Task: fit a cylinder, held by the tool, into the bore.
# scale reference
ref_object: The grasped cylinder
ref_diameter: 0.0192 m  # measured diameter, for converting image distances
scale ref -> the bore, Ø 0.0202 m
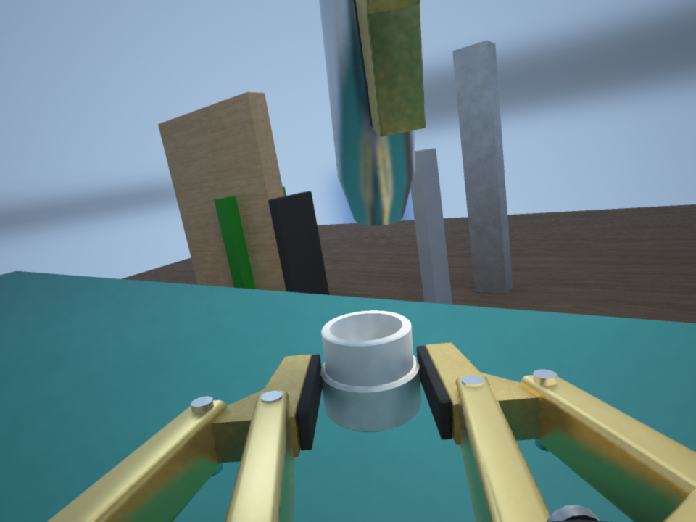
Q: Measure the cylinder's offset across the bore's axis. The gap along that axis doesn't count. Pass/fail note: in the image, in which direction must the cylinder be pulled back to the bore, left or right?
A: Left

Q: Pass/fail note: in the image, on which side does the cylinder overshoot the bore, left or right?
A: Right

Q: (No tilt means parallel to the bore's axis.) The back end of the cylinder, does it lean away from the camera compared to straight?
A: No

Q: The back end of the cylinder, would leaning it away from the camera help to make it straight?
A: Yes

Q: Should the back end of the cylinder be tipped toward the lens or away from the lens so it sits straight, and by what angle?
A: Away from the lens, 16°
